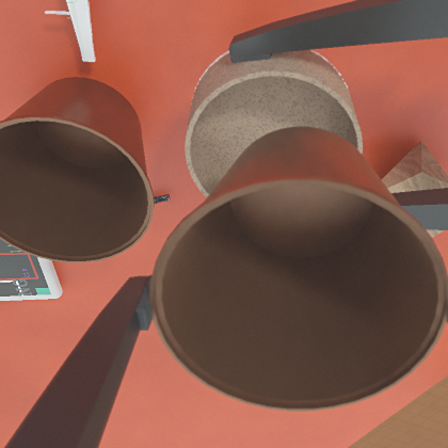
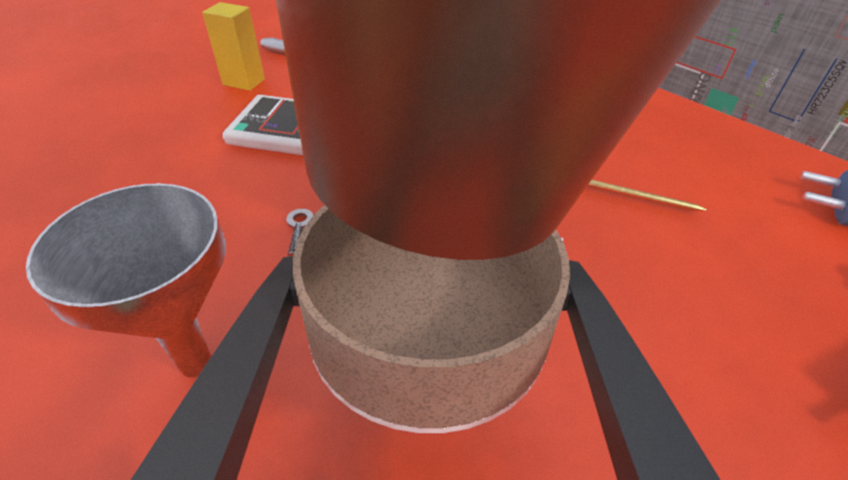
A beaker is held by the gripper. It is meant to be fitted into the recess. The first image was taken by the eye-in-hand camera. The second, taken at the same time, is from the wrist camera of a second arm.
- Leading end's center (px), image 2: (437, 172)
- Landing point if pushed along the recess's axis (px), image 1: (296, 151)
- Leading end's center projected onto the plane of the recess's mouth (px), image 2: (433, 274)
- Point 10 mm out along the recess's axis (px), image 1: (276, 170)
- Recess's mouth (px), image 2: (431, 250)
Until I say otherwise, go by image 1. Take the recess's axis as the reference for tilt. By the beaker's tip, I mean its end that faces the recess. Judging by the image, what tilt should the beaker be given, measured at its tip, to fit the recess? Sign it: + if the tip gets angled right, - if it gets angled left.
-4°
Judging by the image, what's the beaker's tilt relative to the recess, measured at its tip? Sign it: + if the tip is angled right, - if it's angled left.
4°
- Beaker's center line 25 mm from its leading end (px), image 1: (301, 236)
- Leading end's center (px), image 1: (301, 197)
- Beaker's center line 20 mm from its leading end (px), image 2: (460, 74)
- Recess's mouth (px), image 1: (275, 156)
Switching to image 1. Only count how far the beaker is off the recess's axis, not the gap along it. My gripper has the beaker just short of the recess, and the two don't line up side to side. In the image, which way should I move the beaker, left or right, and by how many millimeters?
Left, 8 mm
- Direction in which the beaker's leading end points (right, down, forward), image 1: [-0.01, -0.57, 0.82]
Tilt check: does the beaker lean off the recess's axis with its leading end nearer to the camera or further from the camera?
Further
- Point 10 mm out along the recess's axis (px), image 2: (432, 219)
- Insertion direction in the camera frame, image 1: [-0.09, -0.68, 0.73]
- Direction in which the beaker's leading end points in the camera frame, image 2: [-0.18, 0.76, 0.63]
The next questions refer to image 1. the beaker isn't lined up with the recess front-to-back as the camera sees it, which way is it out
forward, toward the camera
